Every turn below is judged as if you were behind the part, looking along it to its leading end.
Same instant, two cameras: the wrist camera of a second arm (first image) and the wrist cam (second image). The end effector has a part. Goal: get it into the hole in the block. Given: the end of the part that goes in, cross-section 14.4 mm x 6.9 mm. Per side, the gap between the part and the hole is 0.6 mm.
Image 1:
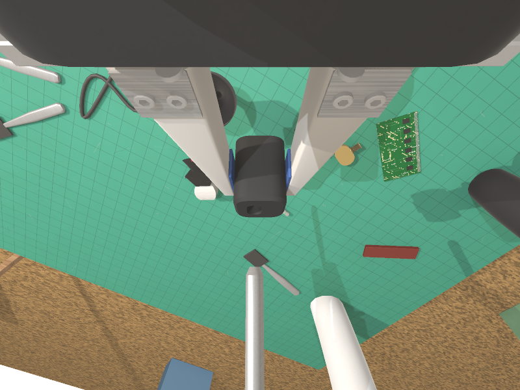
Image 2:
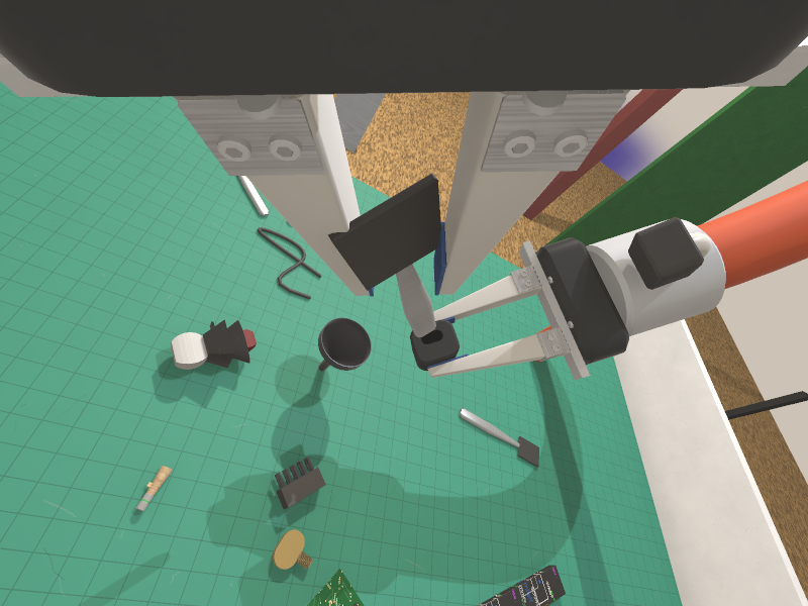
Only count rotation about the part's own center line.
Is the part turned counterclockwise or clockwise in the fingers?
counterclockwise

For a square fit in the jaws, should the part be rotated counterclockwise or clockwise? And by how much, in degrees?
clockwise, 29.9 degrees
